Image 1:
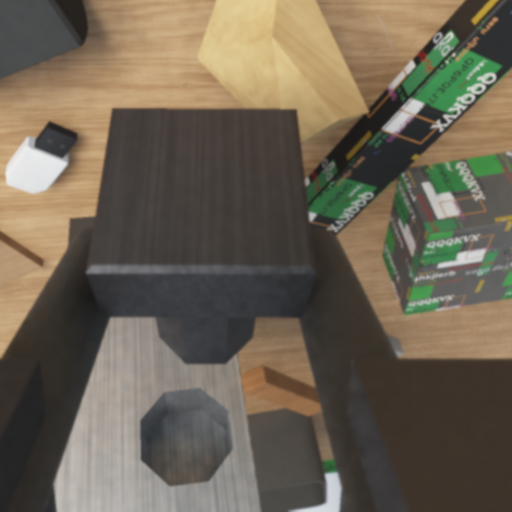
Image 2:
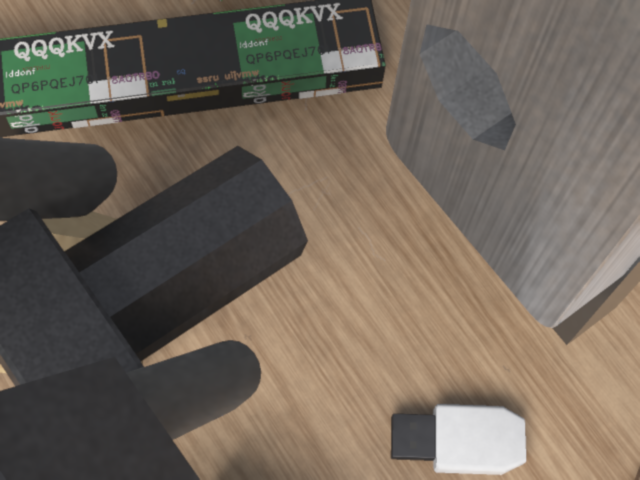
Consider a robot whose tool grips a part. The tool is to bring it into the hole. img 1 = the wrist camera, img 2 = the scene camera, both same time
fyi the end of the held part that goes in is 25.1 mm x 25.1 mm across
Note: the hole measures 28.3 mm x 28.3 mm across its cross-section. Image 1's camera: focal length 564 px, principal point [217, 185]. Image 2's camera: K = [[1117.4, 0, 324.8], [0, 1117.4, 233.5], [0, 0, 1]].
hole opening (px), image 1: [185, 434]
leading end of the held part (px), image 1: [206, 319]
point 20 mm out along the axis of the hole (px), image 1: [182, 412]
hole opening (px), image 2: [465, 87]
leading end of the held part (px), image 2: [269, 201]
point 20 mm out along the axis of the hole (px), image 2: [389, 138]
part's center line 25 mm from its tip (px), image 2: [170, 264]
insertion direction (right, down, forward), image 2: [0.80, -0.55, 0.25]
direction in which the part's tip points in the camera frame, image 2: [0.79, -0.52, 0.32]
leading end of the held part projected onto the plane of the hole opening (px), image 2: [429, 95]
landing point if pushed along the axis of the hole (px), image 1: [208, 380]
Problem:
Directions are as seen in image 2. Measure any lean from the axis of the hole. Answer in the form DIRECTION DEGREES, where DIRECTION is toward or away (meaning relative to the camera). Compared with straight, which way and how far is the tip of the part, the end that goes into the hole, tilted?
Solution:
away 3.7
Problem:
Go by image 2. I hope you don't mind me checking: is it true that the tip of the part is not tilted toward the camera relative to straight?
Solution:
Yes
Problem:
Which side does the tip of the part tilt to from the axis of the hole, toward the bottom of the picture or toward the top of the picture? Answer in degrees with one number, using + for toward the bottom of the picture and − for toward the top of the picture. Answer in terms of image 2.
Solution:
1.1
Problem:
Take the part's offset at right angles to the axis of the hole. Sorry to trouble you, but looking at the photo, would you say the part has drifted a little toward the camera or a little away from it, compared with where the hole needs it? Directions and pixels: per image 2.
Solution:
away
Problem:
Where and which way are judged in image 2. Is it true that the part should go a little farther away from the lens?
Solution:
No
